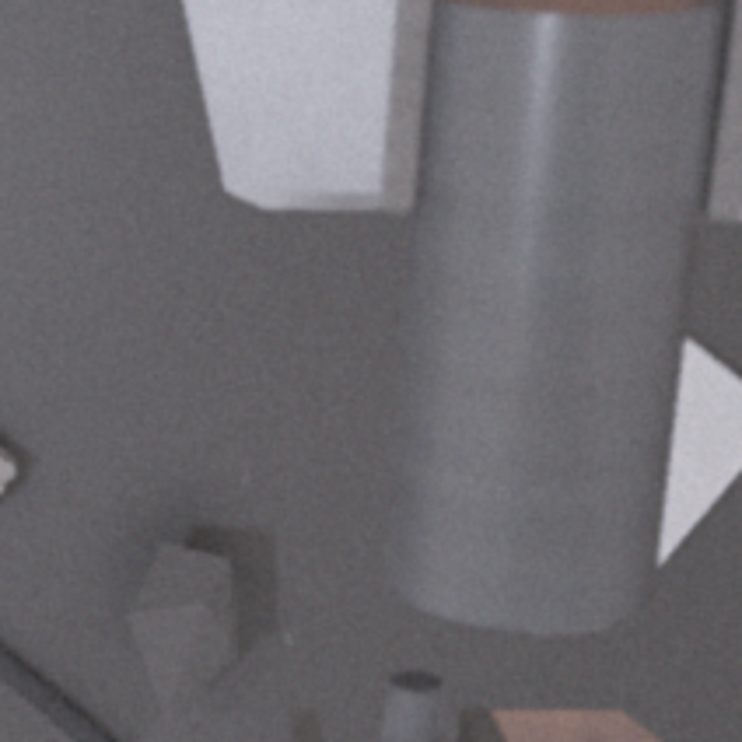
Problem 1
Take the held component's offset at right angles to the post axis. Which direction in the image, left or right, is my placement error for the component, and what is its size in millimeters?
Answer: Right, 4.7 mm
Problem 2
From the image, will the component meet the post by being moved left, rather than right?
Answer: Yes
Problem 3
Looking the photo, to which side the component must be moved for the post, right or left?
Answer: Left
